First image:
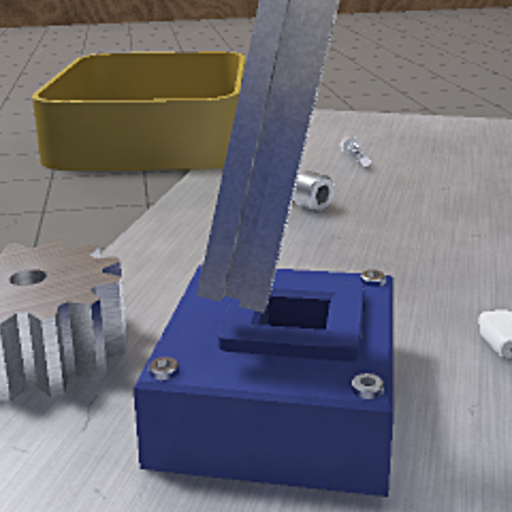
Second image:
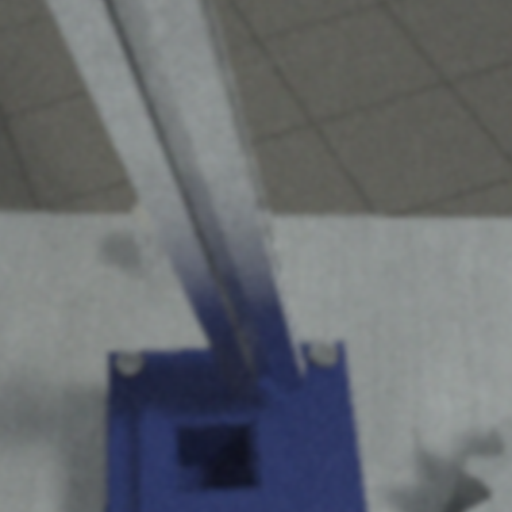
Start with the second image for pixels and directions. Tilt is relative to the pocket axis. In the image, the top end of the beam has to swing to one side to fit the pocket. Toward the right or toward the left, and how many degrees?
Toward the right, 10.6°

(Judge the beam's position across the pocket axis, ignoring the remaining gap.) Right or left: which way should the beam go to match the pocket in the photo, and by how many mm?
Left, 10 mm

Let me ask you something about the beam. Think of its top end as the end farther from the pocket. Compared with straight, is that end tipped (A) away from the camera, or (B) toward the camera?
B

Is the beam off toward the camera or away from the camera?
away from the camera
